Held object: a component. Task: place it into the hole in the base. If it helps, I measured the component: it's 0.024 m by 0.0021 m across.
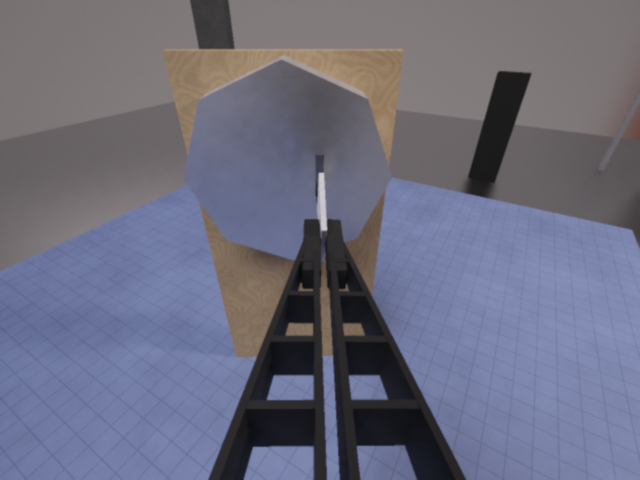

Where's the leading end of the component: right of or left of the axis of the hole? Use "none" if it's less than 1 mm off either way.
none
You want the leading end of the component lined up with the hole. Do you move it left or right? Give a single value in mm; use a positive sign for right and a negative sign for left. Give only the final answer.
0.0
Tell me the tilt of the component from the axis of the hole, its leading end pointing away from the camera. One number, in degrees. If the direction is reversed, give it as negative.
-19
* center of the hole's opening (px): (319, 179)
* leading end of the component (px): (320, 191)
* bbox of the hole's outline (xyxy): [315, 154, 323, 202]
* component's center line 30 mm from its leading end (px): (322, 244)
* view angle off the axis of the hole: 24°
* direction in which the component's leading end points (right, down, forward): [-0.03, -0.81, 0.59]
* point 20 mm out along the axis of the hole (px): (320, 198)
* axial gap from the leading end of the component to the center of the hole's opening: 14.1 mm
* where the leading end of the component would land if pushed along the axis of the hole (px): (319, 179)
